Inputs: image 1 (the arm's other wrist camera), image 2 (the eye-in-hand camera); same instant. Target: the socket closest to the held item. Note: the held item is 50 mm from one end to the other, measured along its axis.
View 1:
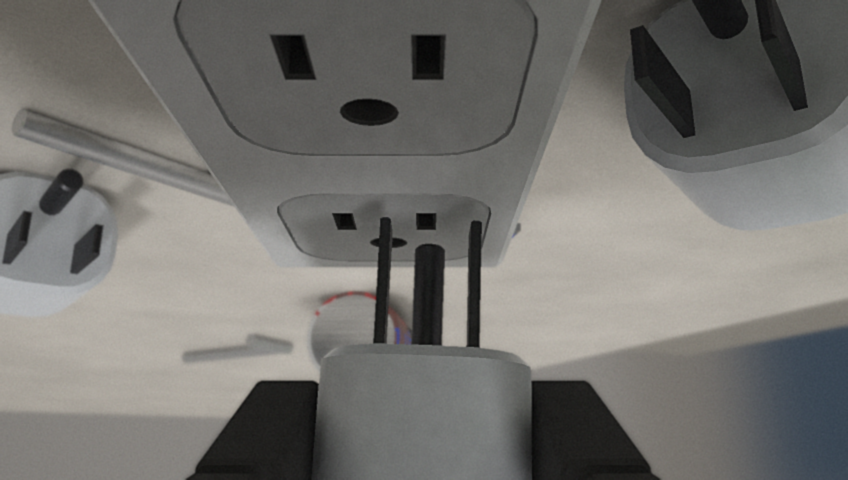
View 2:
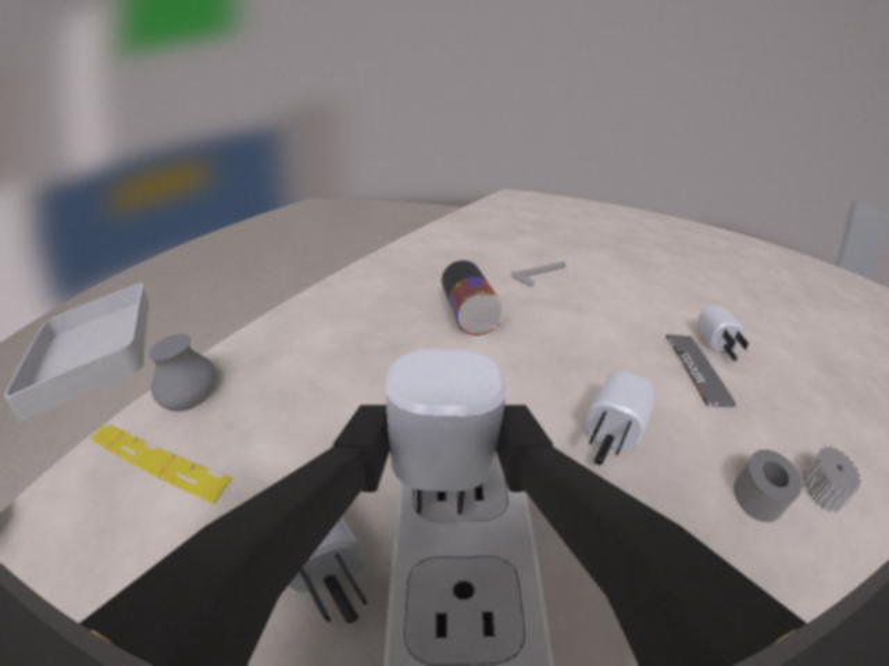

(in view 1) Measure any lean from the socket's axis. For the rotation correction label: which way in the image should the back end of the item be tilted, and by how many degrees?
Right, 2.2°
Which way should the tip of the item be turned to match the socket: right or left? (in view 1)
Left
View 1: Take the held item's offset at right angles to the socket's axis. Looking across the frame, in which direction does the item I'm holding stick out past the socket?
To the right.
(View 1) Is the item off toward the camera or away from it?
toward
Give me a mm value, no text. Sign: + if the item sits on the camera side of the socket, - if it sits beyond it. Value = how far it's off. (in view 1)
8.7
